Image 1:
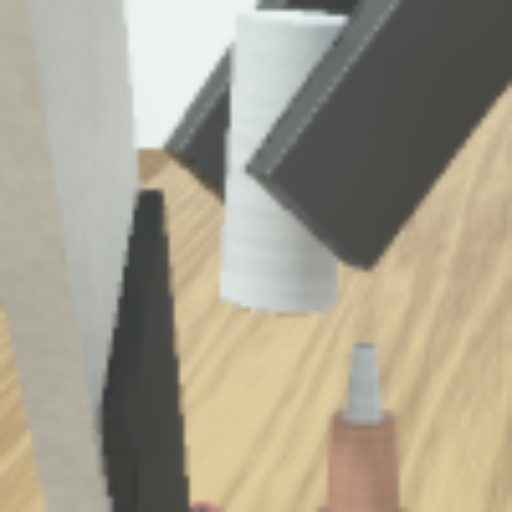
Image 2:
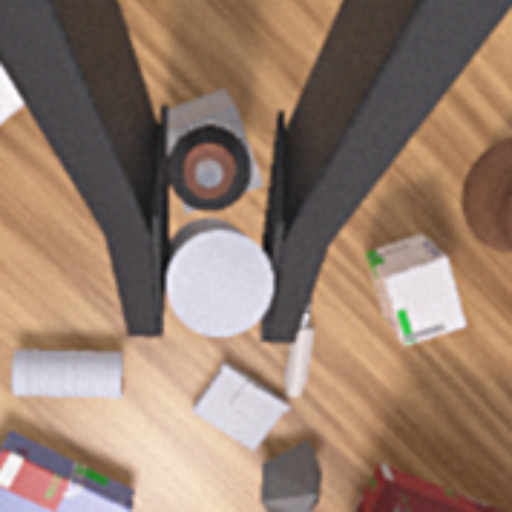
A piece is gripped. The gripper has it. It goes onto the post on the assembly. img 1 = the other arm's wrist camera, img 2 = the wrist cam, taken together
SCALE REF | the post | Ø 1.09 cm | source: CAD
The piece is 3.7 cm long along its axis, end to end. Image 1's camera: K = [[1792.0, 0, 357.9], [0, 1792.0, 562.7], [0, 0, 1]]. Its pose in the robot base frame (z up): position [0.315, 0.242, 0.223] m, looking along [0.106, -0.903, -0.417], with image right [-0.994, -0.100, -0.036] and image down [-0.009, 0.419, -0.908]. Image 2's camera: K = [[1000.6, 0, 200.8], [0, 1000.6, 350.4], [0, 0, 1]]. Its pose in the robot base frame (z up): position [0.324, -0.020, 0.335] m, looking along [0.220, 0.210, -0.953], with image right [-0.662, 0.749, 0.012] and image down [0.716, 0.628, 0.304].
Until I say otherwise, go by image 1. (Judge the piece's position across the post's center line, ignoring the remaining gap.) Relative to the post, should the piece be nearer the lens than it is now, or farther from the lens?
Farther
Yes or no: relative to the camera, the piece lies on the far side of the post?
No
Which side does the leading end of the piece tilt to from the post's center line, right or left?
Left
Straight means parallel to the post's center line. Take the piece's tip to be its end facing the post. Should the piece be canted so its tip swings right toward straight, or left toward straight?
Right
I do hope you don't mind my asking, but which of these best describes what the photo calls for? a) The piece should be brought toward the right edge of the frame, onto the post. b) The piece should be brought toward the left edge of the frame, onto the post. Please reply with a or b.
a
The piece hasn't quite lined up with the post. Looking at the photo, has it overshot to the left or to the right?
It has overshot to the left.
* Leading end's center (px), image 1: (278, 299)
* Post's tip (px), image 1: (364, 344)
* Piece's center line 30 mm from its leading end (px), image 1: (293, 72)
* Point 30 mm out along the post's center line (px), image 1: (366, 128)
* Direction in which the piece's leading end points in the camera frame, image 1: [-0.08, 0.93, 0.37]
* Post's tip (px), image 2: (208, 177)
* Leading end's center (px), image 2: (208, 260)
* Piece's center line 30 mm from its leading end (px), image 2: (217, 278)
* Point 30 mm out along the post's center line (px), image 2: (206, 189)
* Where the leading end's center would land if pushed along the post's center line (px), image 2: (208, 254)
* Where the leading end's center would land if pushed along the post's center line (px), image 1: (278, 359)
